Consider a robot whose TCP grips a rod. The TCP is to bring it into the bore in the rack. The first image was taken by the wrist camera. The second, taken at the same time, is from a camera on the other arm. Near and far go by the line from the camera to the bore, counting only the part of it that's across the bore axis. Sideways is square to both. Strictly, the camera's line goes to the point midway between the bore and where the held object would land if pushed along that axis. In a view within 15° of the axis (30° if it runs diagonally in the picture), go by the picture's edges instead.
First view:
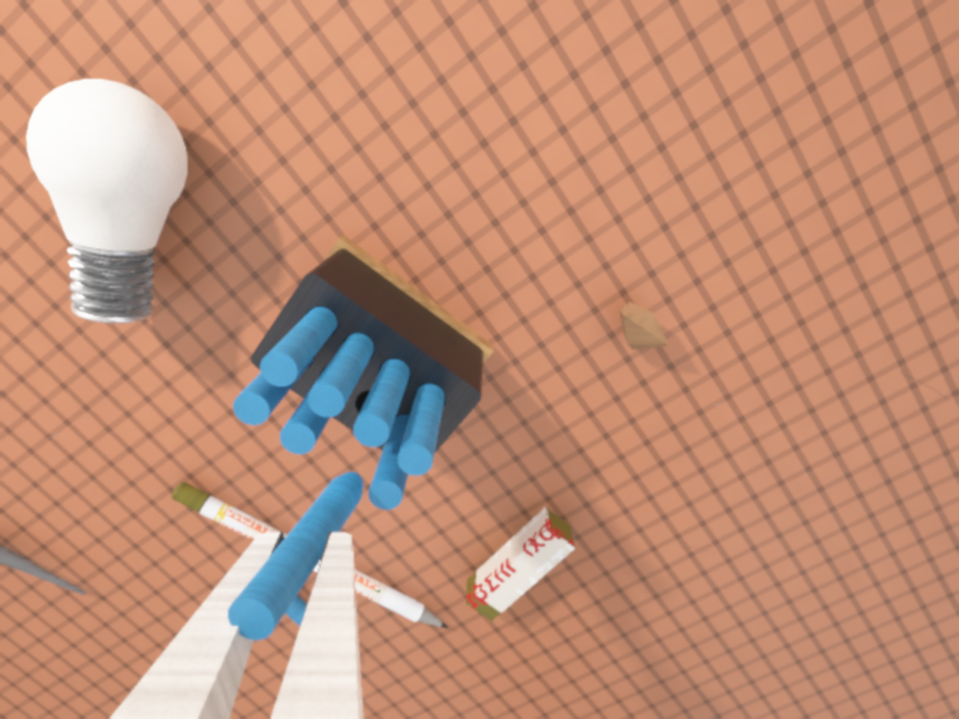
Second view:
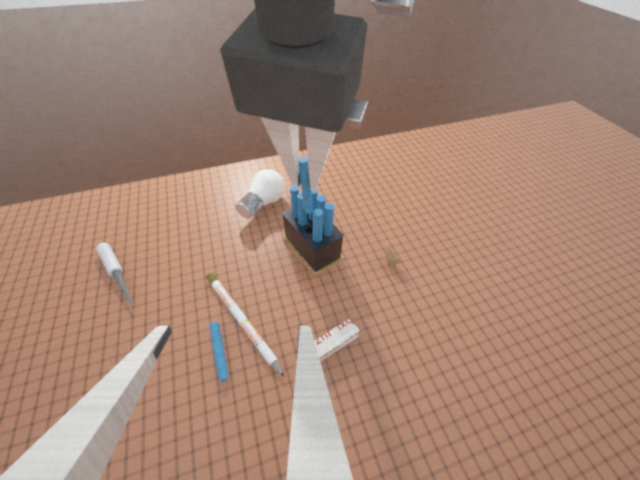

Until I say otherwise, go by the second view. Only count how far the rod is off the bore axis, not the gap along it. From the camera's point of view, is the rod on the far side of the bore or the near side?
The near side
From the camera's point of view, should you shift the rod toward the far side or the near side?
The far side
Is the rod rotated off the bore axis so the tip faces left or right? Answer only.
right
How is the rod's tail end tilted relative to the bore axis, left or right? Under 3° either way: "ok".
left
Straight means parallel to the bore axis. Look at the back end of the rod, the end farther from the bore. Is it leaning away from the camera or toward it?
Away
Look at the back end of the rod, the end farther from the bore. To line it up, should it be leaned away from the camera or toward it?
Toward it
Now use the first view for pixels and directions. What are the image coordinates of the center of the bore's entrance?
(370,404)
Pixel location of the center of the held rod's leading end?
(352,482)
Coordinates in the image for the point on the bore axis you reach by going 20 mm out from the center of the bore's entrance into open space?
(357,433)
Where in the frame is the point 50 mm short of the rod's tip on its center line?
(266,598)
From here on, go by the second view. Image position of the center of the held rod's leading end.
(308,211)
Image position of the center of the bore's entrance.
(310,229)
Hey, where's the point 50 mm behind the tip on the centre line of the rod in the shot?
(303,166)
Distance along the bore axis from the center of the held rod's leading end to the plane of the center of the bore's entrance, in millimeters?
35.3 mm
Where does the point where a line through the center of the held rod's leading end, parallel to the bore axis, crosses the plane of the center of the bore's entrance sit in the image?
(309,234)
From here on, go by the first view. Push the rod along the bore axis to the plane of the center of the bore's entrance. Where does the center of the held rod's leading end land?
(376,423)
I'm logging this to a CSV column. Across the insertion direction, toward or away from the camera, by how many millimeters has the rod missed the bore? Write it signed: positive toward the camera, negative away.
-5.8
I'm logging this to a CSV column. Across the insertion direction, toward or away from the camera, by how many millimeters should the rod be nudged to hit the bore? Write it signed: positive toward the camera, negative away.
5.8
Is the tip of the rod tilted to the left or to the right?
The tip is tilted to the right.
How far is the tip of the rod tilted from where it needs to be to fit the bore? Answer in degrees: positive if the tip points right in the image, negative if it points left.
+8°
